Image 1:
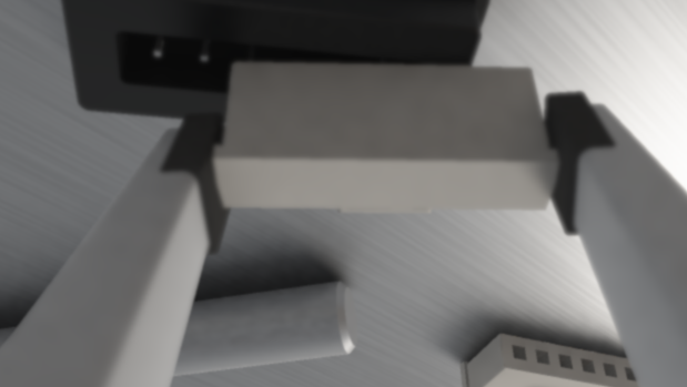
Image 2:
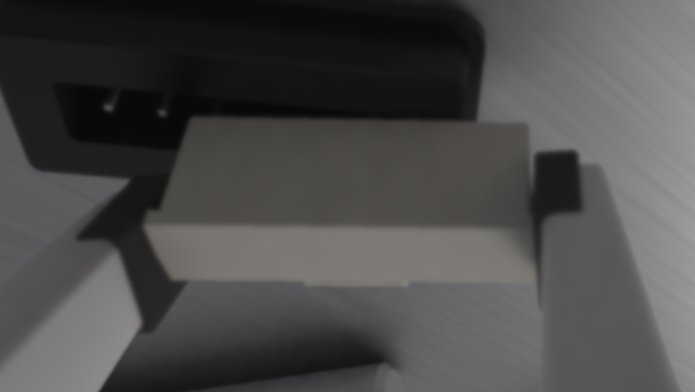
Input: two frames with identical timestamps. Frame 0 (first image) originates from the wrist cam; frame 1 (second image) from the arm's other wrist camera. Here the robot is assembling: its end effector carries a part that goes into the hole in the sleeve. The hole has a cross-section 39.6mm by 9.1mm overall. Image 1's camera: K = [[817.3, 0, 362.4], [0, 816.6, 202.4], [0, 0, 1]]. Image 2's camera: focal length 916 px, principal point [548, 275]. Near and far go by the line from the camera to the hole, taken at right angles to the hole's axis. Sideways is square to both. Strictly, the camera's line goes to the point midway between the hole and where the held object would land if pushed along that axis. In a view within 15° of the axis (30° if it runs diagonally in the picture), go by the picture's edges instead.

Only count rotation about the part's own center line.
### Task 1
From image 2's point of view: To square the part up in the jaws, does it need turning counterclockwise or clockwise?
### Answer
counterclockwise
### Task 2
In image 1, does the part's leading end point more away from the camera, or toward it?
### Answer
away
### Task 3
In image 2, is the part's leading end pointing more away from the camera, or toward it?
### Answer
away
